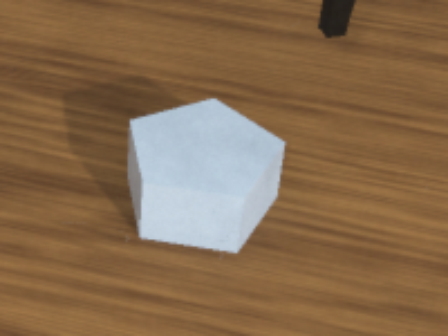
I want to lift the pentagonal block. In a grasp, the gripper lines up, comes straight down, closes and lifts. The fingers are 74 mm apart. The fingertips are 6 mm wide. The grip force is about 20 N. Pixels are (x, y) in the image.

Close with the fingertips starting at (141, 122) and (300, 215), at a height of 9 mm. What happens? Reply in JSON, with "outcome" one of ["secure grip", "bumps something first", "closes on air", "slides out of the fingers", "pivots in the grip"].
{"outcome": "secure grip"}
